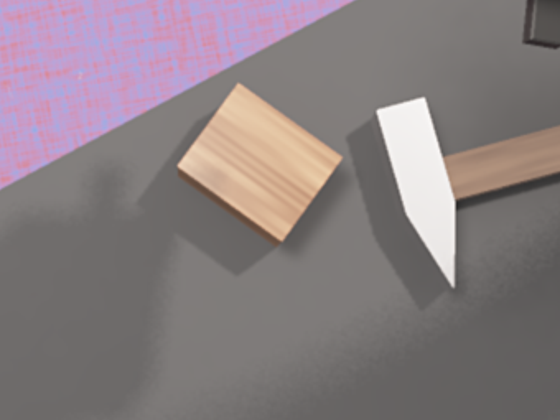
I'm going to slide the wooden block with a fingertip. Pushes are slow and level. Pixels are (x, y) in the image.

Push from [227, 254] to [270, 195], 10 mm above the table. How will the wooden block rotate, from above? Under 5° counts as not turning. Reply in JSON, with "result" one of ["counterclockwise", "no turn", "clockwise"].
{"result": "counterclockwise"}
